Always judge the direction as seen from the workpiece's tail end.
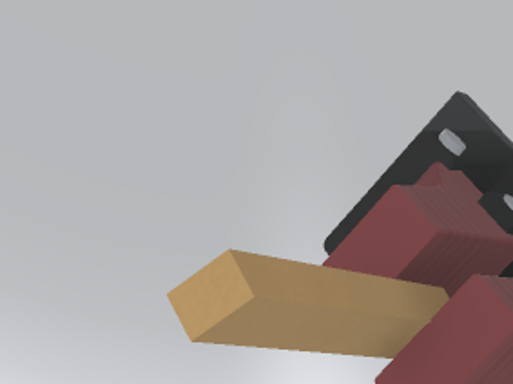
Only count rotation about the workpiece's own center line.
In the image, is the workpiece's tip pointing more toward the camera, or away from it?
toward
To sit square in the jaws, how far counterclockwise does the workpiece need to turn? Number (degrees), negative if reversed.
-12
